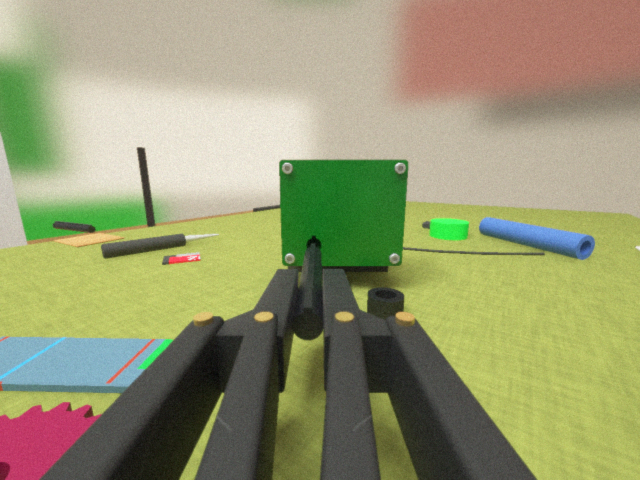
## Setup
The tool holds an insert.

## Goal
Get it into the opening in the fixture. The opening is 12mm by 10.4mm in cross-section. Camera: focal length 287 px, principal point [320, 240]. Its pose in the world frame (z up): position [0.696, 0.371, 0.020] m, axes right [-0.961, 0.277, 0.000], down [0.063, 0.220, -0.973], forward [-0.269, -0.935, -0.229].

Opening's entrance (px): [313, 245]
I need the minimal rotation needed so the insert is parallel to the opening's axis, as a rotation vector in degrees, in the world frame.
[0, 0, 0]
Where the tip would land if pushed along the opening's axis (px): [313, 245]
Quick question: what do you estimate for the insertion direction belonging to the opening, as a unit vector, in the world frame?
[-0.28, -0.96, 0.00]
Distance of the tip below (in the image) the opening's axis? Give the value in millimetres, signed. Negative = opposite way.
0.0
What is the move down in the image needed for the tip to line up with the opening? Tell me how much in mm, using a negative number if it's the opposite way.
0.0
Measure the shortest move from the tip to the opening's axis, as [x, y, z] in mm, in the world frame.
[-0.1, 0.0, 0.0]
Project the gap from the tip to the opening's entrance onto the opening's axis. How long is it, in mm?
Hard to tell when looking along the axis: about 9 to 29 mm. A look from the side would help.
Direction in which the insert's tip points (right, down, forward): [0.00, -0.23, 0.97]
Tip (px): [313, 254]
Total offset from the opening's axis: 0.1 mm
